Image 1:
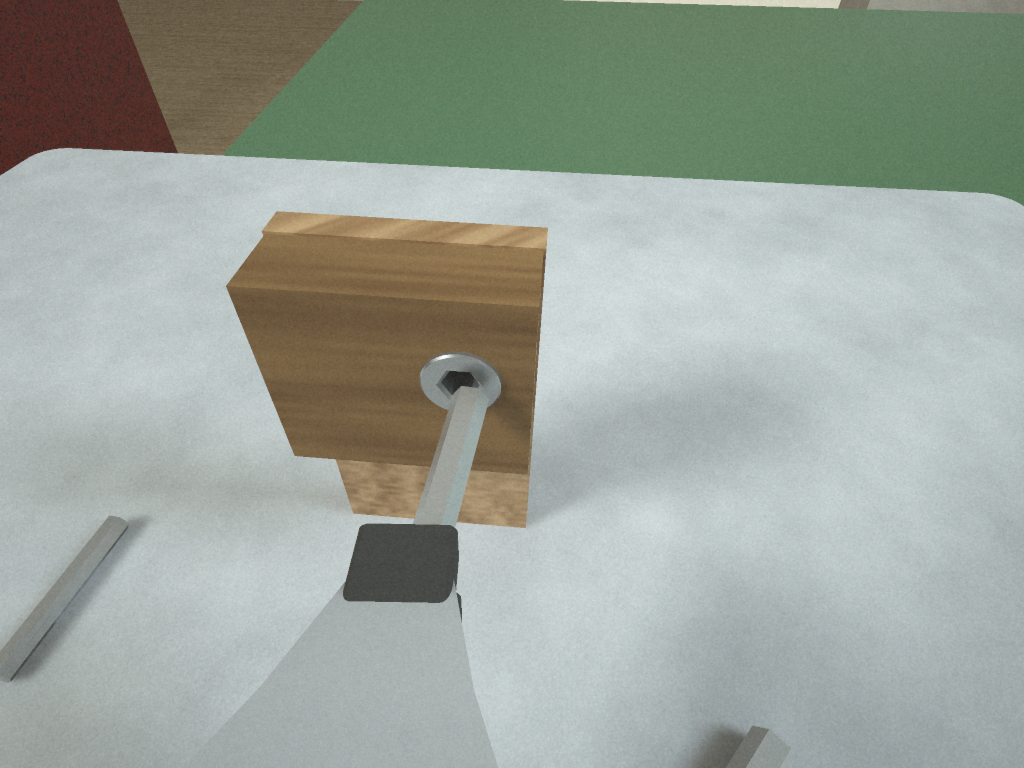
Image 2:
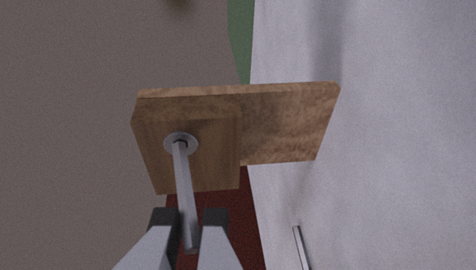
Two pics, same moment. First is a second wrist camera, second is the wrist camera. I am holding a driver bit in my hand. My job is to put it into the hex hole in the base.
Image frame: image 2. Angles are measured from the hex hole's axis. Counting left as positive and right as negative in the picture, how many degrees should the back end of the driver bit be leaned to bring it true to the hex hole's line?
10°

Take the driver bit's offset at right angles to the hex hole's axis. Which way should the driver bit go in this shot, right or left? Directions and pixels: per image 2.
It should go right.

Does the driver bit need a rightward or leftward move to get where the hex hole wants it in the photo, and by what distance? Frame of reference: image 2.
Rightward, 0.9 mm

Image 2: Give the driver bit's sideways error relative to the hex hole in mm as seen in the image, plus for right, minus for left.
-0.9 mm

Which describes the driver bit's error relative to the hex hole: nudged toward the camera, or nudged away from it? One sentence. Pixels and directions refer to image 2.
It's nudged toward the camera.

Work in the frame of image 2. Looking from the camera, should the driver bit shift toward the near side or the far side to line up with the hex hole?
Far side

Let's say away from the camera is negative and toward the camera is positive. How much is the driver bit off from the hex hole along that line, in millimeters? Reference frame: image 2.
+2.5 mm

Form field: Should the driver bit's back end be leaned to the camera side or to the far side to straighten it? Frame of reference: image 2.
The back end should be leaned 4° to the camera side.
